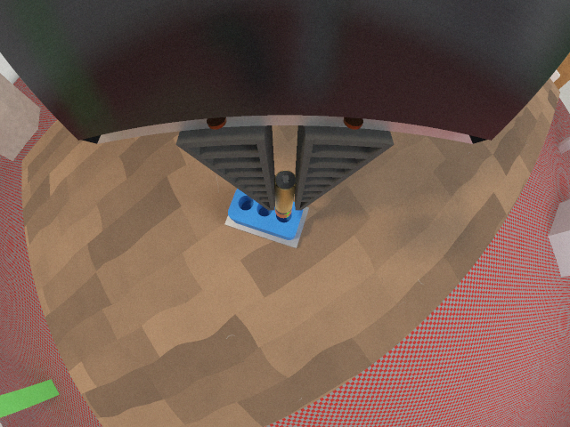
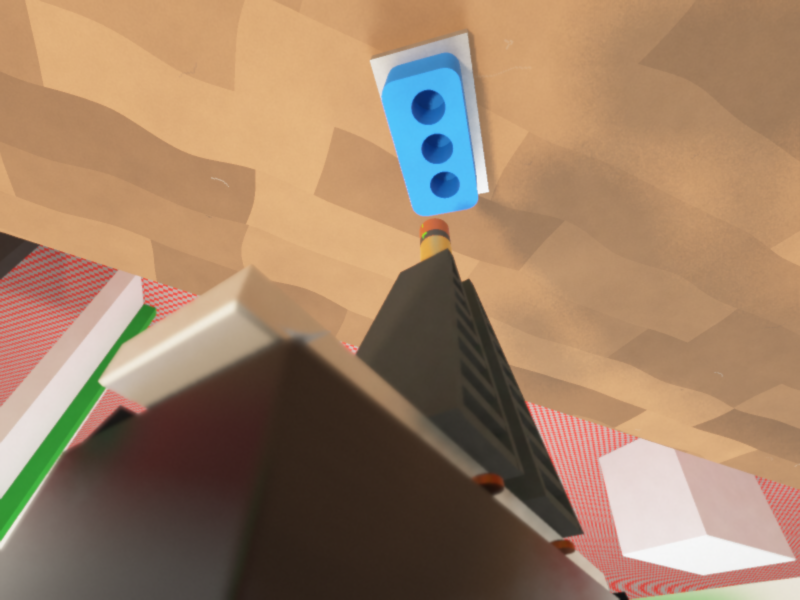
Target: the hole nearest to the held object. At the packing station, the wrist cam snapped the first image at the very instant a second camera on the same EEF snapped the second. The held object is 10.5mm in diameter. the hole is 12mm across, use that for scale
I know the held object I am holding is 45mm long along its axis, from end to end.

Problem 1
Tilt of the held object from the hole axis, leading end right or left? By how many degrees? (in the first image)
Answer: left, 1.7 degrees

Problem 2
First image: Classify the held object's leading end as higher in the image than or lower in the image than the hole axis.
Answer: lower

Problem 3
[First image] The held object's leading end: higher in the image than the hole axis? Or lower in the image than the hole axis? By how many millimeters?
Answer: lower, 4 mm

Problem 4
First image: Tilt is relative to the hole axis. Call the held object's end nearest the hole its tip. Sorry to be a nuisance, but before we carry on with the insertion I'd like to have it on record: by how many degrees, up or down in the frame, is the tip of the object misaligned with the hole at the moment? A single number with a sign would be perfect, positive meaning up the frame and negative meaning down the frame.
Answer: -4.8°

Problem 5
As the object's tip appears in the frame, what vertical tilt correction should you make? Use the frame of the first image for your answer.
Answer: Tip tilted up

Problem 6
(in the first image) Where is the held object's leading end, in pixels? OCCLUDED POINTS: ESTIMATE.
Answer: (283, 210)

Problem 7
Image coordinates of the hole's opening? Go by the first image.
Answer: (283, 214)

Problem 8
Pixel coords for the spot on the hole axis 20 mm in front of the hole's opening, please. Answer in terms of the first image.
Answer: (283, 208)

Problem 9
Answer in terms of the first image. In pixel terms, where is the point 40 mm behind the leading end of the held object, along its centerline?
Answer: (285, 183)

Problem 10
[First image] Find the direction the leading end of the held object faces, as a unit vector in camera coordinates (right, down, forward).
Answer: [-0.03, 0.31, 0.95]

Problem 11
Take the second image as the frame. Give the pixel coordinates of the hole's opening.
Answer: (444, 185)

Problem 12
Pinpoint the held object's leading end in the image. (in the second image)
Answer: (434, 230)

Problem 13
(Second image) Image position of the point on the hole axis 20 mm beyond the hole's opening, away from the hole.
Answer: (443, 213)

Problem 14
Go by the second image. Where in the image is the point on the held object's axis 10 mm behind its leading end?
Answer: (435, 247)

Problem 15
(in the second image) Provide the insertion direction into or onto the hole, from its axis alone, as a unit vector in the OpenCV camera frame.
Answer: [0.10, -0.72, 0.69]

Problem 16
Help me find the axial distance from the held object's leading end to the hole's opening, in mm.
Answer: 28 mm

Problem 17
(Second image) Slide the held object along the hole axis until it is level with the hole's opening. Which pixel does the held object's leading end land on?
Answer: (436, 188)

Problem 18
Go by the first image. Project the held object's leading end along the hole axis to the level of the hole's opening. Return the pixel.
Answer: (283, 219)
